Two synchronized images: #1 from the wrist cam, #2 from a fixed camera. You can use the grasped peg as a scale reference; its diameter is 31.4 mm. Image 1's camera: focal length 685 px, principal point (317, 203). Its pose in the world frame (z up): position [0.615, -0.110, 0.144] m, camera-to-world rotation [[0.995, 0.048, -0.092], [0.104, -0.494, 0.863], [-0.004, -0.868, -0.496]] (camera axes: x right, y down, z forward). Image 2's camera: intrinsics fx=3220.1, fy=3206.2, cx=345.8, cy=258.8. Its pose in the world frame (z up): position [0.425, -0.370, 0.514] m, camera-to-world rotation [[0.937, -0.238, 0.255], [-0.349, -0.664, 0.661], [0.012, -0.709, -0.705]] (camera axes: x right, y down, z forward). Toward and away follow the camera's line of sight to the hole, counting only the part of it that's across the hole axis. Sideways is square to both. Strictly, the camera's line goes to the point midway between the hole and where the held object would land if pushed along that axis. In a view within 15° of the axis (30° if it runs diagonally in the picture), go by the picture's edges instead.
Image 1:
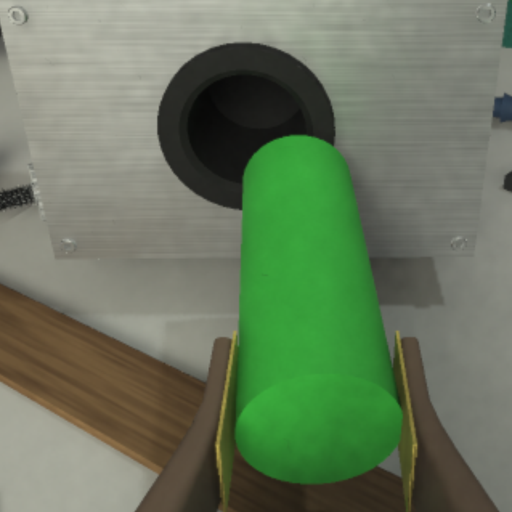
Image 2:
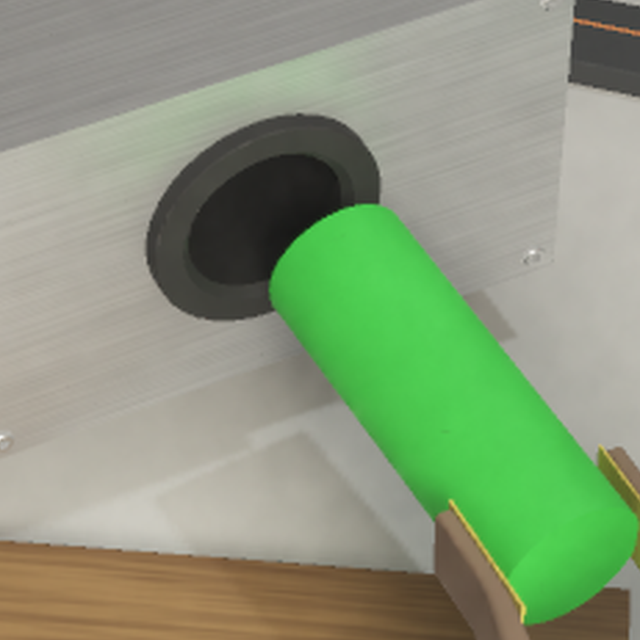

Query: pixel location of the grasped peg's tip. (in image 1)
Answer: (297, 183)

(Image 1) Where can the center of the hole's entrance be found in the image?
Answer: (246, 134)

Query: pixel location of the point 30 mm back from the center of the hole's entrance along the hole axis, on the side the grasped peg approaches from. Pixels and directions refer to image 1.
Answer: (235, 184)

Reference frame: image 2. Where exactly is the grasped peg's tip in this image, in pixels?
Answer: (336, 262)

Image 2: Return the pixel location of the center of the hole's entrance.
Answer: (269, 226)

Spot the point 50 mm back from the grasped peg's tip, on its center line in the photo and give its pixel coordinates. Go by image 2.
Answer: (465, 430)

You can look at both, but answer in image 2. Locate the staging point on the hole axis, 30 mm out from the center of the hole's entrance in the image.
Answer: (336, 323)

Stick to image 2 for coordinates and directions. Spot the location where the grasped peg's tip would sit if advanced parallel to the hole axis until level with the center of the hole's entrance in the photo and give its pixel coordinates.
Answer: (332, 257)

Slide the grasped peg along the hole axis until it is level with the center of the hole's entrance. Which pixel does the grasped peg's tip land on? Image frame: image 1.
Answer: (297, 180)

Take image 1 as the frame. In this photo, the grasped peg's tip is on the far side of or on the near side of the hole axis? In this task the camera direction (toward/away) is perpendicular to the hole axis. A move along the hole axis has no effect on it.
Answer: Far side

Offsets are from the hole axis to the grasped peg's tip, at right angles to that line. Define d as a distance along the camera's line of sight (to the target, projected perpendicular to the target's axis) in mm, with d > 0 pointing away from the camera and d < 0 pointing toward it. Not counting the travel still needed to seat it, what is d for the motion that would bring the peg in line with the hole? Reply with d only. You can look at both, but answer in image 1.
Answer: -12.5

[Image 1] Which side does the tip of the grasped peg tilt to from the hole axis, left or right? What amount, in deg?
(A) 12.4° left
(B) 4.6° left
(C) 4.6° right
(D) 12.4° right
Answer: B
